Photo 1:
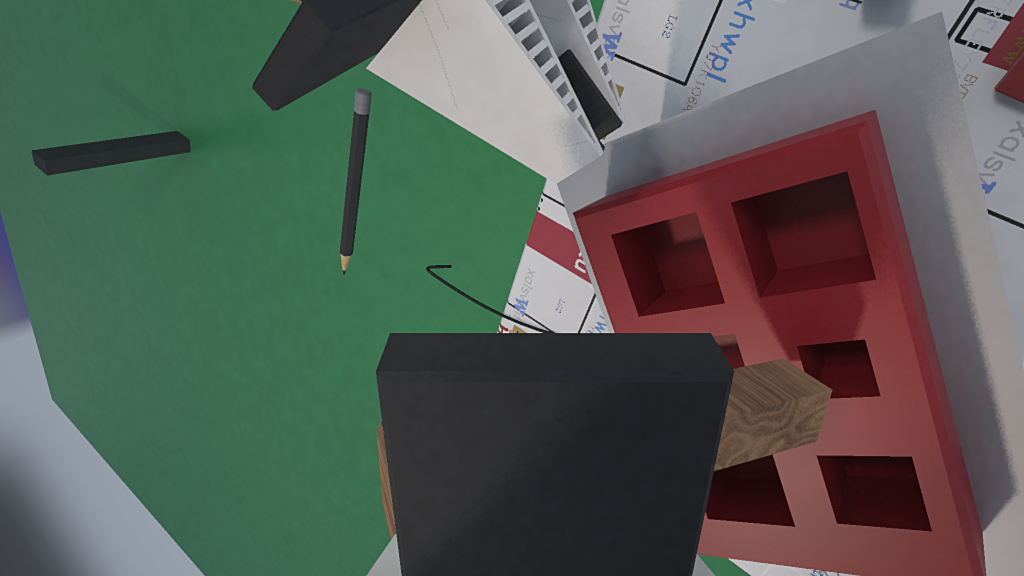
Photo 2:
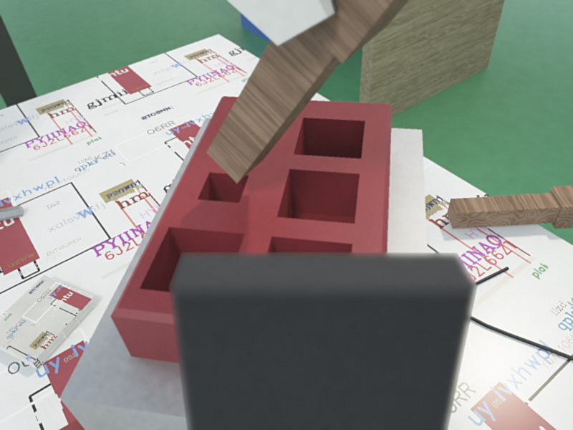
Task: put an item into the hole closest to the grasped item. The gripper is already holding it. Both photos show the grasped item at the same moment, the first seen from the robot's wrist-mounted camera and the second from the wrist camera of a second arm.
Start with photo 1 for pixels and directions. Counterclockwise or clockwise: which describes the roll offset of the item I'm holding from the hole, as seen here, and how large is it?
Clockwise, 25°.

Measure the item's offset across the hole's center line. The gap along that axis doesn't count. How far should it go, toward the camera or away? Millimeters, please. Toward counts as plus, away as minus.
+3 mm

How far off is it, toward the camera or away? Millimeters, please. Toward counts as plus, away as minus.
-3 mm

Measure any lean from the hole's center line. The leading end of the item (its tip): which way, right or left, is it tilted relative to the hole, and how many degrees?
Right, 34°

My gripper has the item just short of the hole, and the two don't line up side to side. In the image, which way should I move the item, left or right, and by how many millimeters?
Right, 6 mm

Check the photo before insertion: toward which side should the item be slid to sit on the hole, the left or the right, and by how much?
The right, 6 mm

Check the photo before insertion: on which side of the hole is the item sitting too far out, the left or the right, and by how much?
The left, 6 mm
